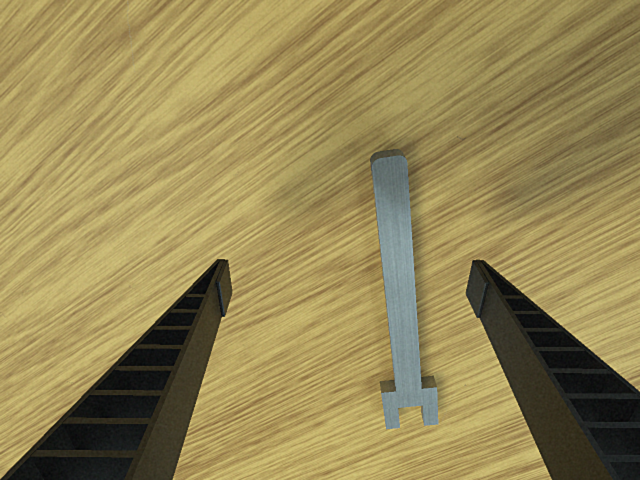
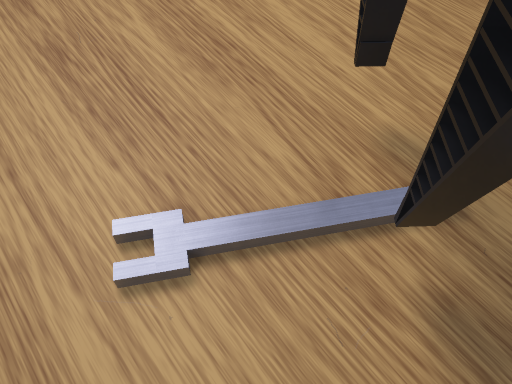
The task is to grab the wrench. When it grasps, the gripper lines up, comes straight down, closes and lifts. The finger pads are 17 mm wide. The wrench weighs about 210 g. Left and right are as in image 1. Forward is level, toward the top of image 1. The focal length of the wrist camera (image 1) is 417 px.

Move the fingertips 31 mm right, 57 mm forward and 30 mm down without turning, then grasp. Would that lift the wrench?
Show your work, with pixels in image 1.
Open fingertips: (305, 120) and (547, 120)
Their height above the table: 6 mm
Way in: clear.
Between the pads: nothing. They close 5 mm to the side of it.
Answer: No
